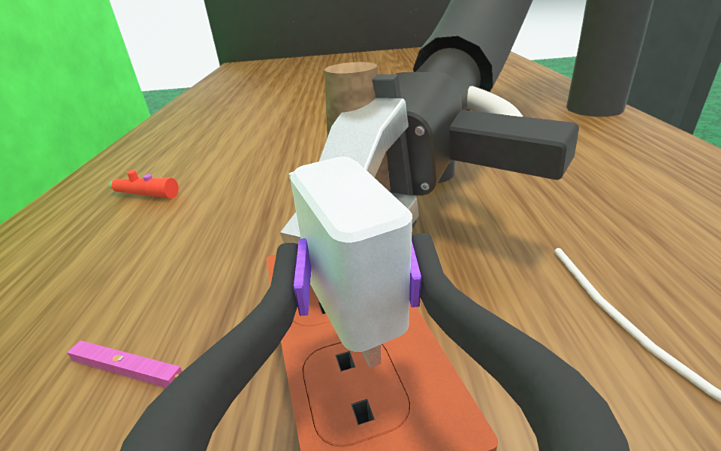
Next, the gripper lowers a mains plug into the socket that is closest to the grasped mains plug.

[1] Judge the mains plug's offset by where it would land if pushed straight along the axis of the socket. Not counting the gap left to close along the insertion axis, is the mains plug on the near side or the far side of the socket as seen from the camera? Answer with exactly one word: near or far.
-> far
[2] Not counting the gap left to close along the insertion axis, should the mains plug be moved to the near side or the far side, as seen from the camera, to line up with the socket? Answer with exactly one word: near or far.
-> near
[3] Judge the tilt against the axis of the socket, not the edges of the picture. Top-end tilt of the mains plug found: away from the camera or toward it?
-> The top end is tilted 3° toward the camera.
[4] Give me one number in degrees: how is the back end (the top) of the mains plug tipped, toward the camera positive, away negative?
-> +3°
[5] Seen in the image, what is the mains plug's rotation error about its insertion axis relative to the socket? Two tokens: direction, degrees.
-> anticlockwise 8
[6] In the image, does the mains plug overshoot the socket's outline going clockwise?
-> No.
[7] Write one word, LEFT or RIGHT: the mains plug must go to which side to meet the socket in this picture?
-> LEFT
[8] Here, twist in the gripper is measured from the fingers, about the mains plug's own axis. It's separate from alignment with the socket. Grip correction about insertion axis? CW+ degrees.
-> +22°
